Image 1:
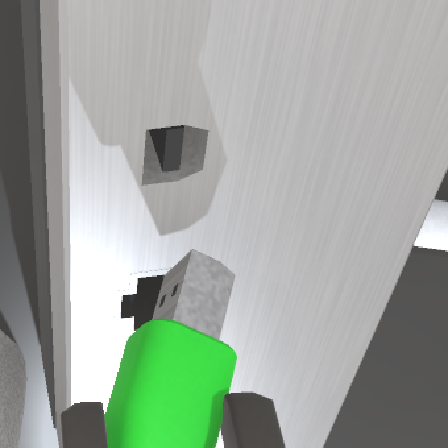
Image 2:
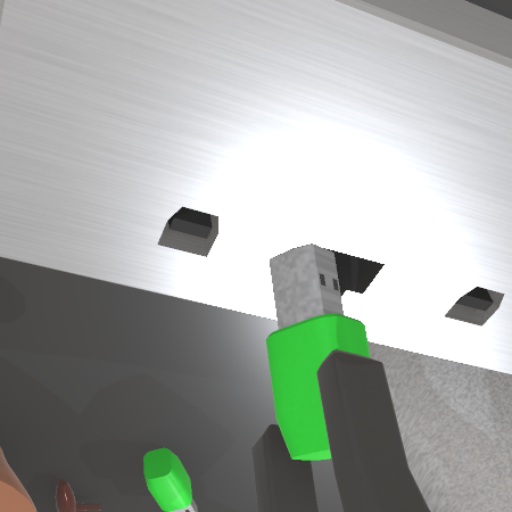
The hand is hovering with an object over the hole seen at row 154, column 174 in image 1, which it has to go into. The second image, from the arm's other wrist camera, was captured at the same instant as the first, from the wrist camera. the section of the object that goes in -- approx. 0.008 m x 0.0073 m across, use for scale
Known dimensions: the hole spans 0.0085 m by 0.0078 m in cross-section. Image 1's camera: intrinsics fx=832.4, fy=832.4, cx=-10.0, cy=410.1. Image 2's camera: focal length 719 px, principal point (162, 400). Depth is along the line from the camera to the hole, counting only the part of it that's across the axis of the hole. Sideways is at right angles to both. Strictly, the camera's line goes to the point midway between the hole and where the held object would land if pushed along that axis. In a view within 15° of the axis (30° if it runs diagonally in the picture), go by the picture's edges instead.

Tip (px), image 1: (201, 271)
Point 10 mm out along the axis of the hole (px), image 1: (193, 208)
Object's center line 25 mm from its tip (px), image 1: (158, 433)
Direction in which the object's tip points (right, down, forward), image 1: [0.31, -0.88, 0.35]
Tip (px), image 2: (303, 255)
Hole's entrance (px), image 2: (191, 231)
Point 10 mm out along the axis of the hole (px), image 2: (196, 273)
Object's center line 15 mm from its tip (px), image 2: (317, 348)
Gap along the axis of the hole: 0.0049 m
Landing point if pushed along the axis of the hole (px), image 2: (297, 236)
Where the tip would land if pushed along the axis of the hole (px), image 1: (193, 246)

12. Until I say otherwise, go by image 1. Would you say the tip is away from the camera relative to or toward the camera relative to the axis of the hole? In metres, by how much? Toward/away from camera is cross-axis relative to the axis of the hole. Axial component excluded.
Away, 0.0169 m

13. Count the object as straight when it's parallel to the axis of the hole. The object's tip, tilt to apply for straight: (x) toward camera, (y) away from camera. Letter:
y

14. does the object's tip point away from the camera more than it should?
no

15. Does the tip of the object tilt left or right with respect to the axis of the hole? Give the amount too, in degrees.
Right, 27 degrees

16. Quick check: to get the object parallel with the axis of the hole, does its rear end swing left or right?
Right

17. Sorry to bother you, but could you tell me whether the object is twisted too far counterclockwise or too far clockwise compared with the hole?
Clockwise

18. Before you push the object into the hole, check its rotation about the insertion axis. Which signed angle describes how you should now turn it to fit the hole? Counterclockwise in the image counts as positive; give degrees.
+23°

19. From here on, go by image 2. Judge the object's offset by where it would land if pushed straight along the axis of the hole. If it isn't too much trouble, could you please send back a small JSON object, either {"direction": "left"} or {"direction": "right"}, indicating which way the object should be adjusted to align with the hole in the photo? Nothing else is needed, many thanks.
{"direction": "left"}

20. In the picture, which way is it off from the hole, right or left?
right
